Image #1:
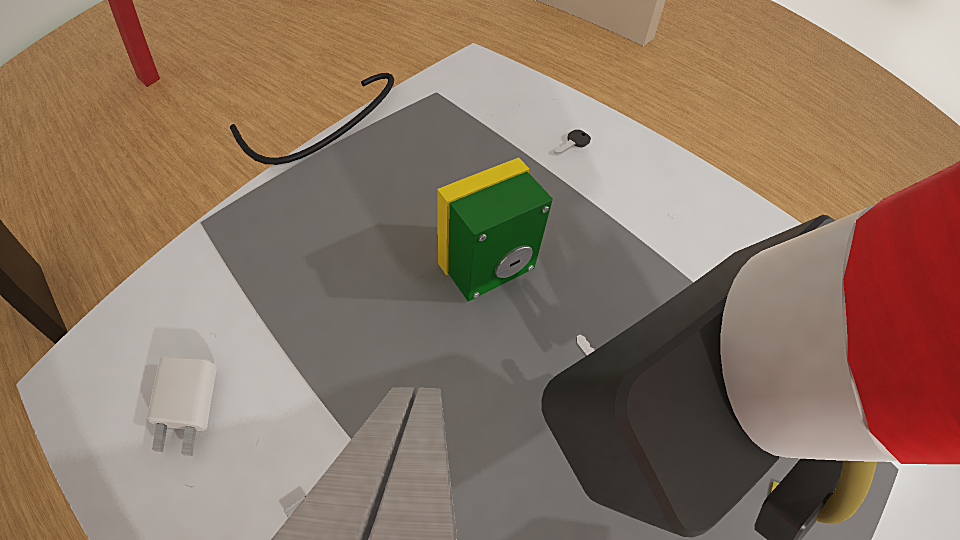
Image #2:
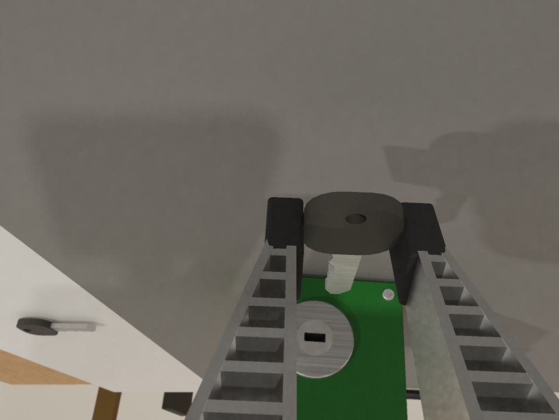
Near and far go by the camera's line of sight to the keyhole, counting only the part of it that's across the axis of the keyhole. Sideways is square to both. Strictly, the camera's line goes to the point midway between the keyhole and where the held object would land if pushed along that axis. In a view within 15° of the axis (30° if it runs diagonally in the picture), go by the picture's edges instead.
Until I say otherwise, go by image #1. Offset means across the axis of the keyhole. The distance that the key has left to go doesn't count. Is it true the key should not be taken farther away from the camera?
No

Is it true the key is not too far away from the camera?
Yes

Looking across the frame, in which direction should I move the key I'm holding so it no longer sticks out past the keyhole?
To the left.

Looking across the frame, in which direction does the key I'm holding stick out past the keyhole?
To the right.
